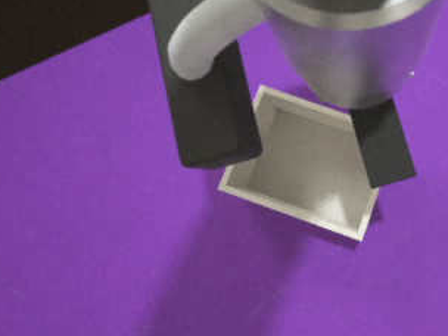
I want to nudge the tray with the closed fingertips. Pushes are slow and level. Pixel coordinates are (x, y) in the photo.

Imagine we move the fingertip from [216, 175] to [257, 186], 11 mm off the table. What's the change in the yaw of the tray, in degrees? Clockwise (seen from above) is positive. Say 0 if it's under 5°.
-16
